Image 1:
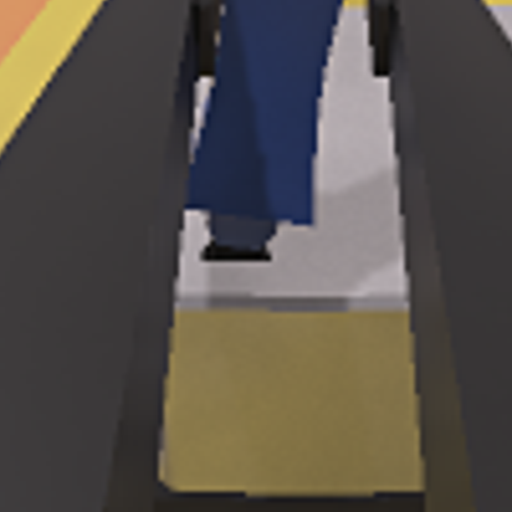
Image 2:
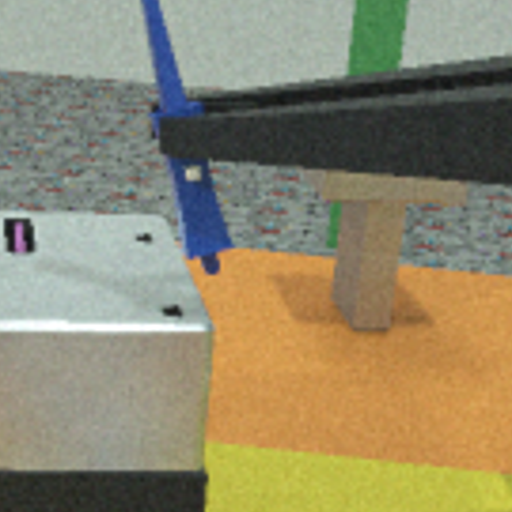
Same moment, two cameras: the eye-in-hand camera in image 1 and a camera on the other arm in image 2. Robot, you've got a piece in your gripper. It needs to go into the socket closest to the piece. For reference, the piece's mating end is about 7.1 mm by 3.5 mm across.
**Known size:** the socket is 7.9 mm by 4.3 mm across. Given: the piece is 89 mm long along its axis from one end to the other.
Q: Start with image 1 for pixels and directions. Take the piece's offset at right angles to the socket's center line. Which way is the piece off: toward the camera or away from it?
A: Toward the camera, 8 mm.
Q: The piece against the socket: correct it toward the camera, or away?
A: away
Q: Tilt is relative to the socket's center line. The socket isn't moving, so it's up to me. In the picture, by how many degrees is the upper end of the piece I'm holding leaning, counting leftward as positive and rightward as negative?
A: -10°
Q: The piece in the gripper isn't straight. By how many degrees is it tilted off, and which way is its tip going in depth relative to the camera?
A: 16°, tip toward the camera
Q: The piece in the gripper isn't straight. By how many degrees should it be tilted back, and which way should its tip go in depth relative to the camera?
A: 16°, tip away from the camera
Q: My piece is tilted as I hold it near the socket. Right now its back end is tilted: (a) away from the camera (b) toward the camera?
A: a
